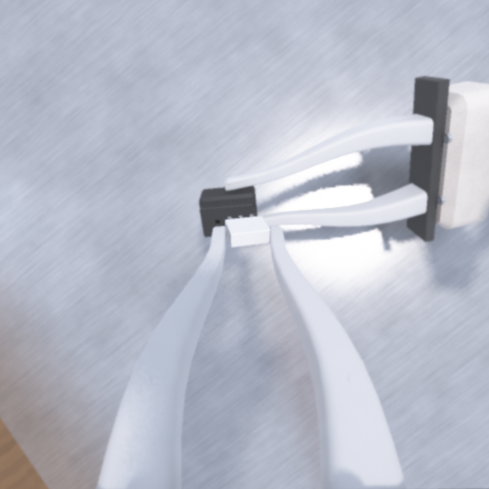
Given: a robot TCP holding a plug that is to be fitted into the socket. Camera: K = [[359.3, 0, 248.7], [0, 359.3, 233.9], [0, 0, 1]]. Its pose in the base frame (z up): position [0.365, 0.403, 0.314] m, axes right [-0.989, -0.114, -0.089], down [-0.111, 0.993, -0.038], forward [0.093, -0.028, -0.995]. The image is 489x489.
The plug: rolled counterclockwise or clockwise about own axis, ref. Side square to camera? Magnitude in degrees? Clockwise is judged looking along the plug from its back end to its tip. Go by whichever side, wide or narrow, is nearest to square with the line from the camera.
Clockwise, 22.6°
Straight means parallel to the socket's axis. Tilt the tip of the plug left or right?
Right
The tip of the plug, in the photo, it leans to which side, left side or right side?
left
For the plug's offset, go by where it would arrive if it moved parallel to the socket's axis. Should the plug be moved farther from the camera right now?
Yes
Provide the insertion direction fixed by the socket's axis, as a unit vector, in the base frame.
[0.15, -0.50, -0.85]
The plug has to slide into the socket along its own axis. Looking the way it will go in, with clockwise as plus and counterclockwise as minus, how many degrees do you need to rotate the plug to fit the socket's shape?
-4.6°
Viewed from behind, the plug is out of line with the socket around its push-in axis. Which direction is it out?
Clockwise
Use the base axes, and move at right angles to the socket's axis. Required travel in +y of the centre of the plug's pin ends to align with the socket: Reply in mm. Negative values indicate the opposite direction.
6.1
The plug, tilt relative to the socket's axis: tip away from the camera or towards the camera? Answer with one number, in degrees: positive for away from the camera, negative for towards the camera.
2.5
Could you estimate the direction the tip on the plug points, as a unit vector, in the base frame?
[0.35, -0.44, -0.83]
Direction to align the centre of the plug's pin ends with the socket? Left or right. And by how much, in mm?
Left, 5.6 mm
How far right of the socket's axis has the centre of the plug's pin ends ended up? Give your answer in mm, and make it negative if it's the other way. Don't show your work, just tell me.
5.6
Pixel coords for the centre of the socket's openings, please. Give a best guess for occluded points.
[228, 221]
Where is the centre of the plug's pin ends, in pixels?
[240, 217]
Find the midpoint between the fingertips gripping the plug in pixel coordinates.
[247, 230]
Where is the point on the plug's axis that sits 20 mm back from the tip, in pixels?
[249, 236]
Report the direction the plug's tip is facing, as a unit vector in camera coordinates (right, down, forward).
[-0.22, -0.44, 0.87]
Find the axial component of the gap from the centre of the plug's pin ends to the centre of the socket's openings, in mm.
8.1 mm
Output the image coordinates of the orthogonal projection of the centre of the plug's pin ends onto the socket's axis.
[227, 229]
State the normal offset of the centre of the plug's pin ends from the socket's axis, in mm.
8.7 mm
